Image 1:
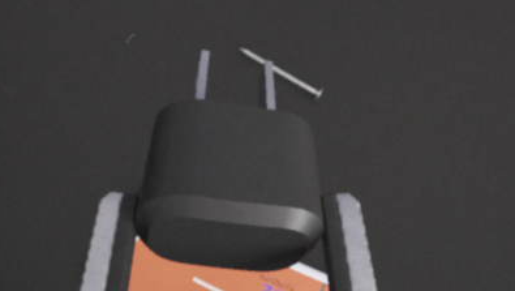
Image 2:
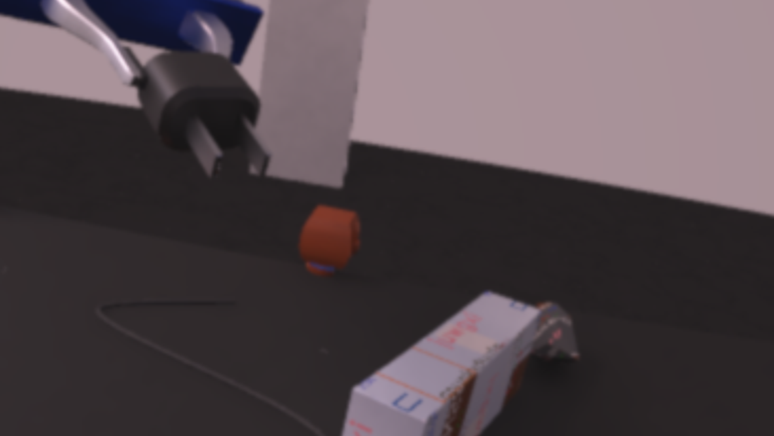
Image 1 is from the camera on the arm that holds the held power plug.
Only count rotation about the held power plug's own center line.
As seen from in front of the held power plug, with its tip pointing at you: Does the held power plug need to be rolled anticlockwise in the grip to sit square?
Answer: No
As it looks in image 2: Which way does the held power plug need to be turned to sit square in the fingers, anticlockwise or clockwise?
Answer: Clockwise
